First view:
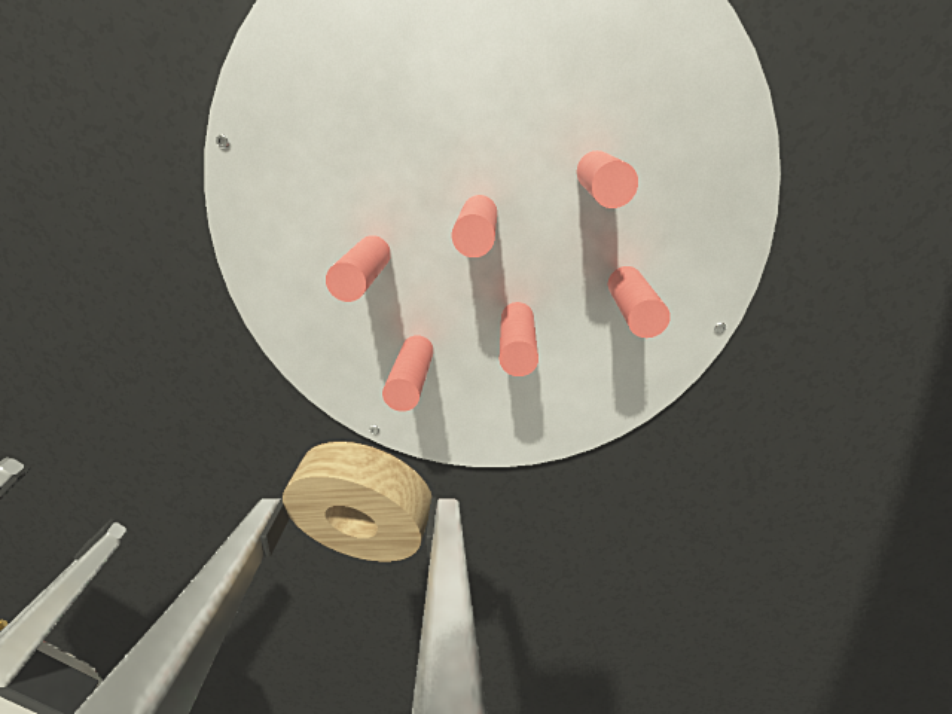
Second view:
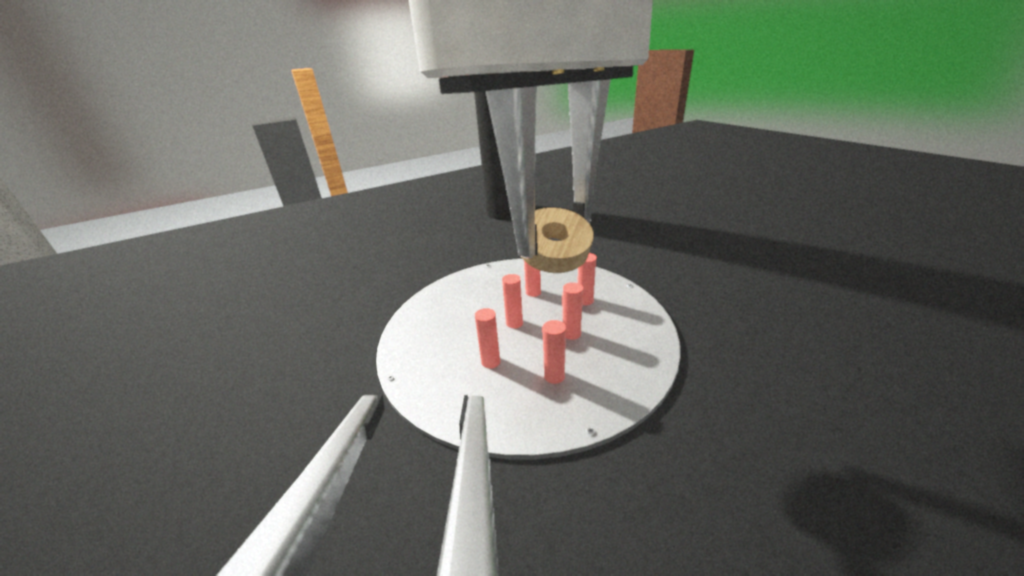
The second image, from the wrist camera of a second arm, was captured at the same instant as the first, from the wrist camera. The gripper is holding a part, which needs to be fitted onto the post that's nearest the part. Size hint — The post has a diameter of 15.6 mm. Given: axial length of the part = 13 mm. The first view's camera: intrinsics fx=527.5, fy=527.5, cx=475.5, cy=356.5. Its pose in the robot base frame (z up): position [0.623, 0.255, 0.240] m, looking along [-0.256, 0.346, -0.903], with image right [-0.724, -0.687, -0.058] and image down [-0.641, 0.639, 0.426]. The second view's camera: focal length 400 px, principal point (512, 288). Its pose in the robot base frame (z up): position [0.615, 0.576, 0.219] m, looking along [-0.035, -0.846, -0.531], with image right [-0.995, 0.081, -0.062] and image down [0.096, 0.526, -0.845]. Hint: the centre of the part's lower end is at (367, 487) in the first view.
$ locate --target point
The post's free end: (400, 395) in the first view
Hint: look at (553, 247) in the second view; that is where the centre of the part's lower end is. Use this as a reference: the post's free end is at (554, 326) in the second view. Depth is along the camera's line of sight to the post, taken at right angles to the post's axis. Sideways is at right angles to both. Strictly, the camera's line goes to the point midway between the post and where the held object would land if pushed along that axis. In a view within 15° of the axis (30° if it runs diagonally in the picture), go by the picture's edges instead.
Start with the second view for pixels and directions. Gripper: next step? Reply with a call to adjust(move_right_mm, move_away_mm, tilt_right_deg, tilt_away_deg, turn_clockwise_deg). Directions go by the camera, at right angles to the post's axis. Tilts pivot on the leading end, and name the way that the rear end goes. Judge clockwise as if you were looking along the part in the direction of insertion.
adjust(0.1, -0.8, -7, 17, 0)
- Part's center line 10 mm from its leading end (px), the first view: (354, 514)
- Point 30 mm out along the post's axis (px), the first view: (385, 435)
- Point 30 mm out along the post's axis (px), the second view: (553, 289)
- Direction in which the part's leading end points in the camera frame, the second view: [-0.03, 0.65, 0.76]
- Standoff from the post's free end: 59.4 mm
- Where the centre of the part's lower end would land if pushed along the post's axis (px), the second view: (553, 326)
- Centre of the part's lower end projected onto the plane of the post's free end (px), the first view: (402, 394)

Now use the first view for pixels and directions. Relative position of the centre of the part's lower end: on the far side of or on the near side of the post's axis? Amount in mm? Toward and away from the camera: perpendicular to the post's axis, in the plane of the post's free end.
Near side, 0.7 mm

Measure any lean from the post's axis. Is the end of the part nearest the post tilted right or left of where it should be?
right

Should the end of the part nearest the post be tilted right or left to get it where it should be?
left
